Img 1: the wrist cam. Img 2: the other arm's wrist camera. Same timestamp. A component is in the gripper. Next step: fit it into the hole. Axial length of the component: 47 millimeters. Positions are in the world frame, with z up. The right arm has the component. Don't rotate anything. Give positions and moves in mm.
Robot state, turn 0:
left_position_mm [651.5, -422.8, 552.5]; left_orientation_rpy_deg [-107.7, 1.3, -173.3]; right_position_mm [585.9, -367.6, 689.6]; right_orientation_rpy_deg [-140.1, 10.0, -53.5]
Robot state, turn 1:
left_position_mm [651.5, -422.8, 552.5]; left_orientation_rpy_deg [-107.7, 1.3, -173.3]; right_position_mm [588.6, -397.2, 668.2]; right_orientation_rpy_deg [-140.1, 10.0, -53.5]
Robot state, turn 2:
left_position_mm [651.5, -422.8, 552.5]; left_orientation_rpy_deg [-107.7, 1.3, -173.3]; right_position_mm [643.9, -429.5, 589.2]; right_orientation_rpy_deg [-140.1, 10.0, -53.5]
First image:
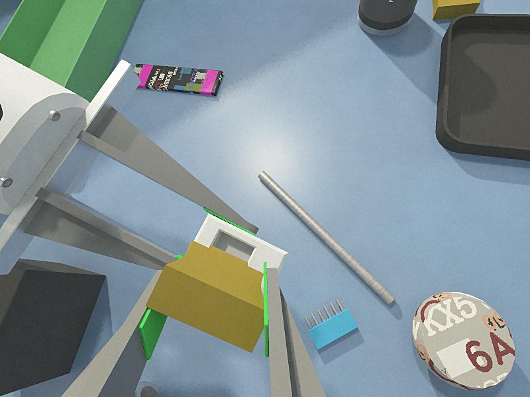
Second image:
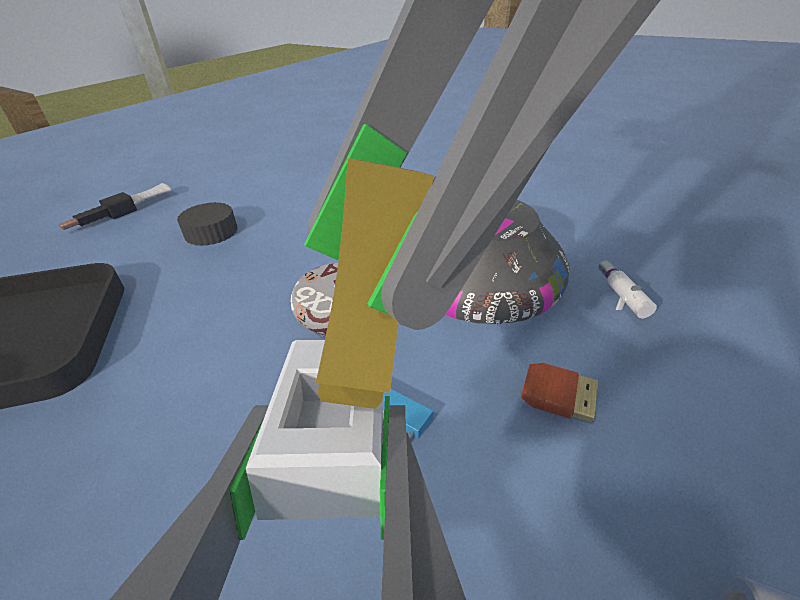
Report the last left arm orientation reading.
[-107.7, 1.3, -173.3]
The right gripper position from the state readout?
[643.9, -429.5, 589.2]
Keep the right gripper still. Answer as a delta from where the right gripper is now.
[0.0, 0.0, 0.0]
